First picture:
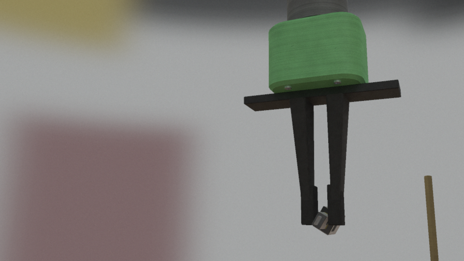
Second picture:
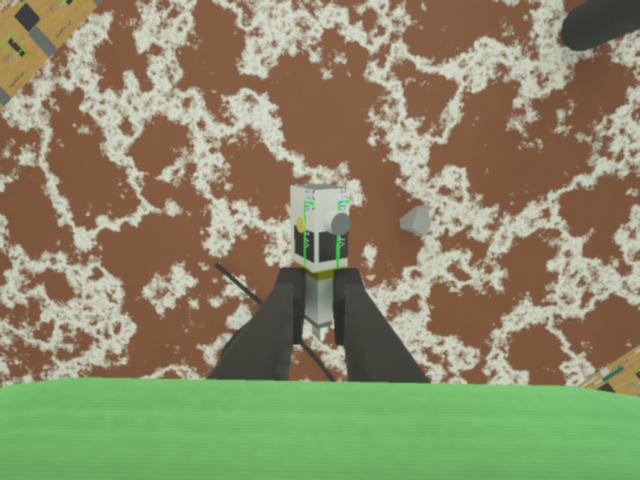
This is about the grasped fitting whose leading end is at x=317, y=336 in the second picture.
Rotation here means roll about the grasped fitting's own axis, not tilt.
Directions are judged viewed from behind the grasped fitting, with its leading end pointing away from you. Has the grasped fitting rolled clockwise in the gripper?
No
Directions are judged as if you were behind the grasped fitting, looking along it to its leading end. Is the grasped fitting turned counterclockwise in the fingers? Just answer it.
Yes
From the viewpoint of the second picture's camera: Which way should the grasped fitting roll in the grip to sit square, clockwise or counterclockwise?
Clockwise
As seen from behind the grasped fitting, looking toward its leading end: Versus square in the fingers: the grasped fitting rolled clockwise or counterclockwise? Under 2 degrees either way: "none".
Counterclockwise
